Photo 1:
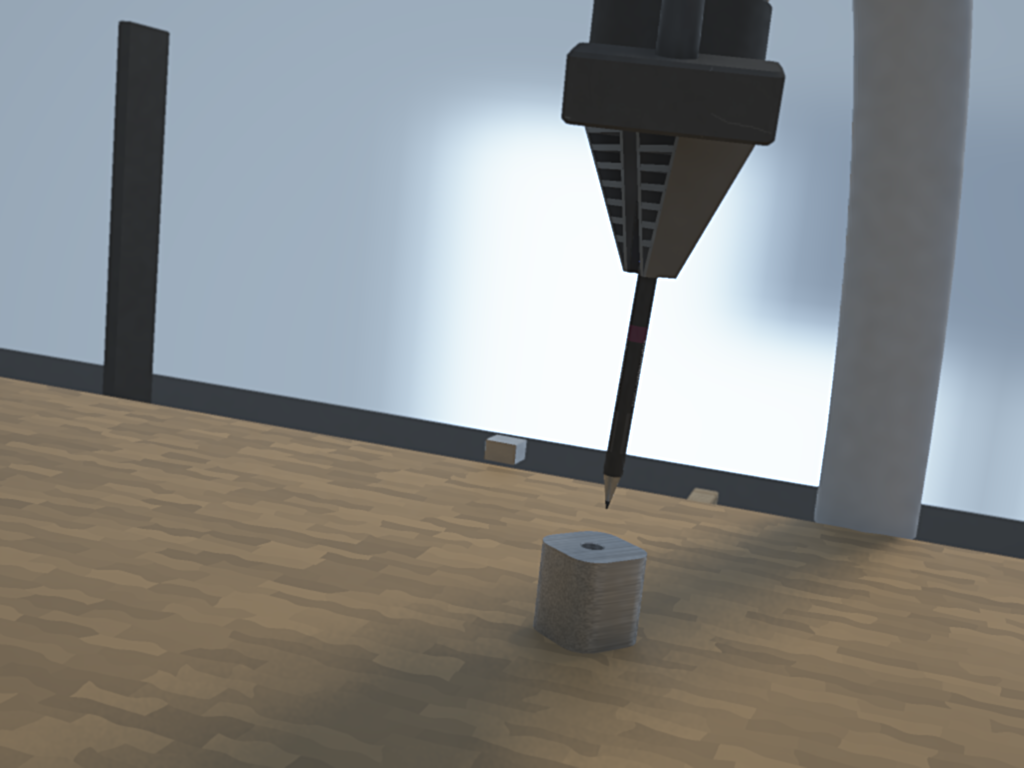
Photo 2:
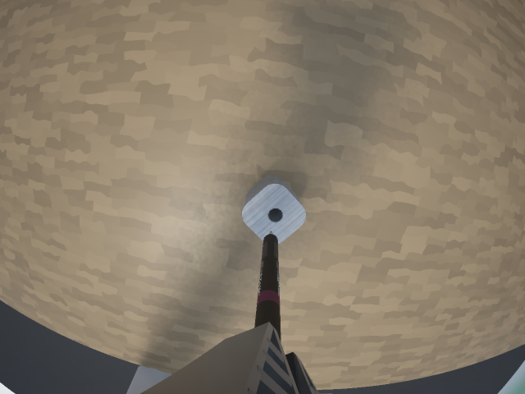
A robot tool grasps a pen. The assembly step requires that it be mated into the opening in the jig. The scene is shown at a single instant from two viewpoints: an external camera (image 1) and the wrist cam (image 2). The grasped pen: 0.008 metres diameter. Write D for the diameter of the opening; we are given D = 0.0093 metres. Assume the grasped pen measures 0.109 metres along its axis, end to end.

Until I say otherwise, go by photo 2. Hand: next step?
Swing the pen's tail end 3 degrees right, pivoting on its leading end. Move the pen 4.4 mm right and 4.8 mm toward the camera. Then guide it straight in.
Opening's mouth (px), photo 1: [592, 546]
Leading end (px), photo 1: [606, 508]
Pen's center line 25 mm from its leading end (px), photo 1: [617, 449]
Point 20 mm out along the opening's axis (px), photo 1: [598, 497]
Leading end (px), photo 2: [270, 231]
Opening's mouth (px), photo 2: [275, 215]
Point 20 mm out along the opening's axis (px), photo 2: [277, 226]
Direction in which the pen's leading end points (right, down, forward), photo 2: [0.04, -0.23, 0.97]
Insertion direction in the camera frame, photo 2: [-0.01, -0.24, 0.97]
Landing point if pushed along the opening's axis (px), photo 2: [270, 223]
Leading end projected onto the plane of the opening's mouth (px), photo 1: [602, 543]
